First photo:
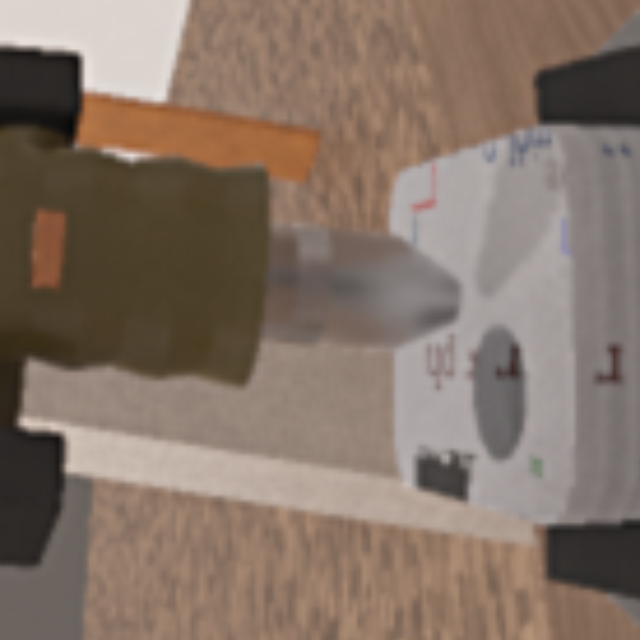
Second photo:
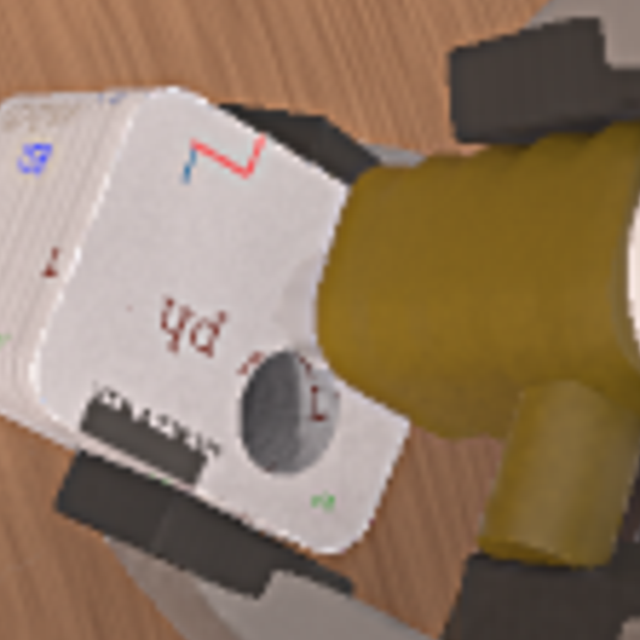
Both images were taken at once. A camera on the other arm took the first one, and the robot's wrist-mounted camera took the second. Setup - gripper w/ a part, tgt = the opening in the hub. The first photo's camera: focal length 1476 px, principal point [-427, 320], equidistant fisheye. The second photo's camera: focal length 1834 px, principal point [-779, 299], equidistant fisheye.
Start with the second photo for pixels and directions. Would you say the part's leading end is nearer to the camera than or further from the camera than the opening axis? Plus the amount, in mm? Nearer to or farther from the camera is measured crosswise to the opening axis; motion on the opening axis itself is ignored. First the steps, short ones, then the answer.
The second photo: tip at [293, 312], opening at [289, 412]
The first photo: tip at [453, 301], opening at [498, 392]
Let g be the gap along the axis, d the offset away from the second photo's camera, and s the offset downward in the second photo
s ≈ -8.2 mm
In the second photo it looks -1.6 mm out along the axis: 0.57 g + 0.82 d + 0.04 s = -1.6
In the first photo it looks 3.6 mm out along the axis: 0.91 g - 0.4 d - 0.08 s = 3.6
Solving: g = 2.0 mm, d = -2.9 mm
Final answer: Nearer, 2.9 mm

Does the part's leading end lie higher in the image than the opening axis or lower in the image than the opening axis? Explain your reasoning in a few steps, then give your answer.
Tip at [293, 312], opening at [289, 412]
Gap along the axis ≈ 2.0 mm
Pushed straight in, it lands at [281, 310]
Its miss has a component of 98.2 px toward the top of the picture
Scale that way ≈ 12.0 px/mm
Offset = 98.2 / 12.0 = 8.2 mm
Final answer: Higher
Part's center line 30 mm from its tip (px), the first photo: [102, 263]
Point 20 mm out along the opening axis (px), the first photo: [265, 399]
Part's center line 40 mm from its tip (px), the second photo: [619, 288]
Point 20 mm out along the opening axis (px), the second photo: [429, 448]
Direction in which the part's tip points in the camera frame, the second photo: [-0.02, 0.04, 1.00]
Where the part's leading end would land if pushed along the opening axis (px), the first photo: [474, 300]
